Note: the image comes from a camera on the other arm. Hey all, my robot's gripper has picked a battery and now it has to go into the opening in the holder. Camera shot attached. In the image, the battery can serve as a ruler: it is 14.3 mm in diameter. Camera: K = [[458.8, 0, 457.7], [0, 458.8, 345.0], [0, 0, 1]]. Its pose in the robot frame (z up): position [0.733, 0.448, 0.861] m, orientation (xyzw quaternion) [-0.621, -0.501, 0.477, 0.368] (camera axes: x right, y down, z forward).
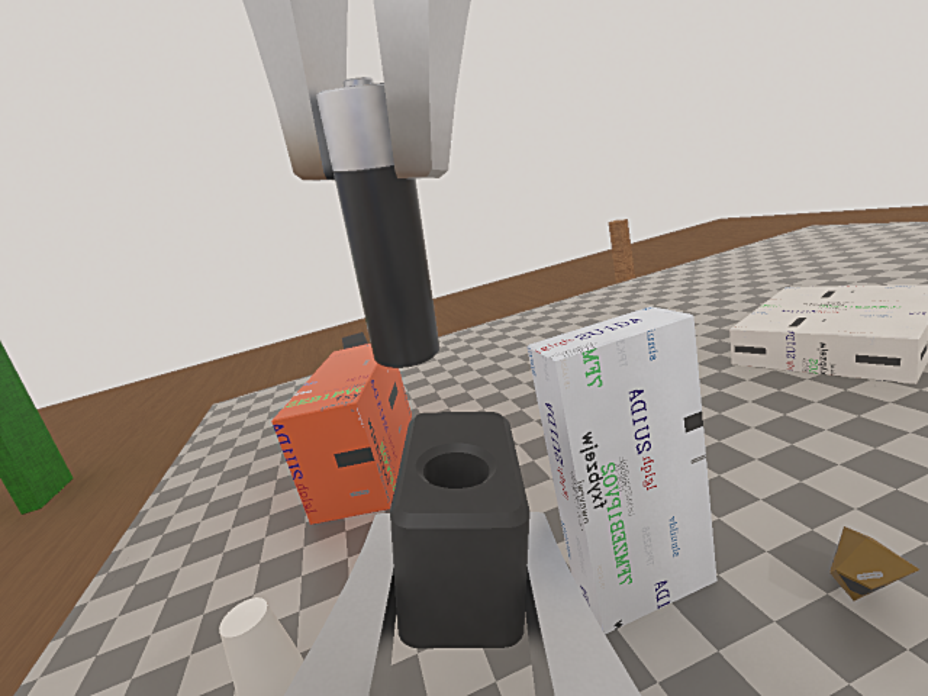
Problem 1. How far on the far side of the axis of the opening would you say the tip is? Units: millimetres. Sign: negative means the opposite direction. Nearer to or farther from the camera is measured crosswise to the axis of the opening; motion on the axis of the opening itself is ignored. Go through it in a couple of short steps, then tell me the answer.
Tip at (407, 352), opening at (456, 463)
Gap along the axis ≈ 25.2 mm
Pushed straight in, it lands at (411, 455)
Its miss has a component of 10.9 px to the far side
Scale that way ≈ 2.4 px/mm
Offset = 10.9 / 2.4 = 4.5 mm
Answer: 4.5
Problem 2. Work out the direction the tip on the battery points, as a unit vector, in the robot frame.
[-0.19, -0.11, -0.98]
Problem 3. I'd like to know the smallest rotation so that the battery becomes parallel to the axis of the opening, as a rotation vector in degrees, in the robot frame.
[-6, -8, 2]
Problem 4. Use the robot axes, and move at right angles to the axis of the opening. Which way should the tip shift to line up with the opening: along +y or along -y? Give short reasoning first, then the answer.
Move right ≈ 10.1 mm, along [-0.02, 0.98, -0.21]
Move to the far side ≈ -4.5 mm, along [-1.00, -0.01, 0.05]
y: 10.1 × 0.98 + -4.5 × -0.01 = 9.9 mm
Answer: +y
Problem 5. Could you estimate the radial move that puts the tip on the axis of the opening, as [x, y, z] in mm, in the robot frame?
[4.3, 9.9, -2.4]
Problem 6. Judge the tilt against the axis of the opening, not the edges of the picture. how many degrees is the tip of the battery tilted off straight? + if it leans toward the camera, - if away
-8°
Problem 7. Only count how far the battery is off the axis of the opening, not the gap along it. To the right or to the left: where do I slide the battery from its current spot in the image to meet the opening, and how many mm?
To the right, 10.1 mm
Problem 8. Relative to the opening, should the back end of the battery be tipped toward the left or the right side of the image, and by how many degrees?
Toward the right side, 6 degrees
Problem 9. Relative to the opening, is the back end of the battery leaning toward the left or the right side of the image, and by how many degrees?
Toward the left side, 6 degrees
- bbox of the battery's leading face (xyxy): [373, 337, 439, 369]
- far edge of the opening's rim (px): (454, 446)
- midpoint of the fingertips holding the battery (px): (368, 179)
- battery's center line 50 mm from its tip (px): (359, 87)
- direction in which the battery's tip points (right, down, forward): [0.11, 0.89, 0.45]
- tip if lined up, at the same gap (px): (455, 358)
